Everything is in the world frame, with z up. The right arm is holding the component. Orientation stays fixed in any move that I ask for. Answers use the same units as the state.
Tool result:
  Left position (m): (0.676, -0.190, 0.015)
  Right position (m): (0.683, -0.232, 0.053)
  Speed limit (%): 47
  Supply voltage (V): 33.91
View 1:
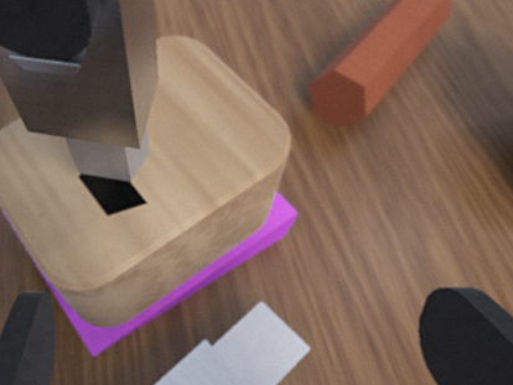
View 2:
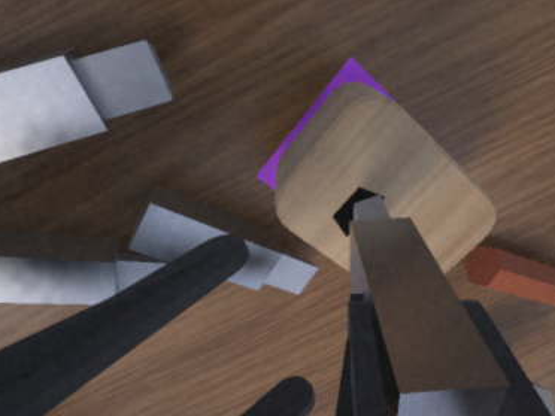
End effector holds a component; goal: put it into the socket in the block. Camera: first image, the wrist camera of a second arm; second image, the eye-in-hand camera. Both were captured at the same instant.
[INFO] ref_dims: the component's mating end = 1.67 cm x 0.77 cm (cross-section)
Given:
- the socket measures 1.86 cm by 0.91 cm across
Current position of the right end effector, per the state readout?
(0.683, -0.232, 0.053)
